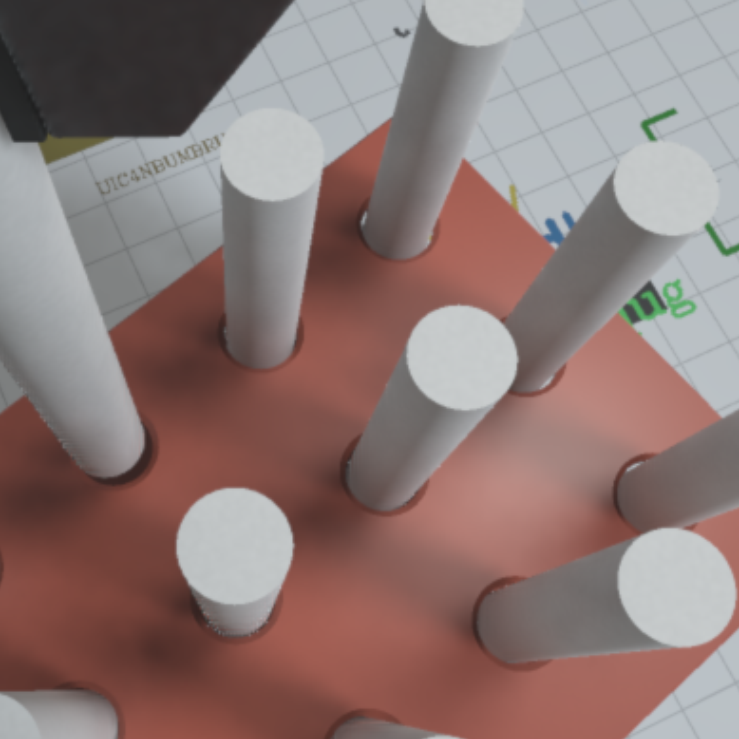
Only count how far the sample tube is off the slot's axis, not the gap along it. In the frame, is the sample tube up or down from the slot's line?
It's down from the line in the frame.
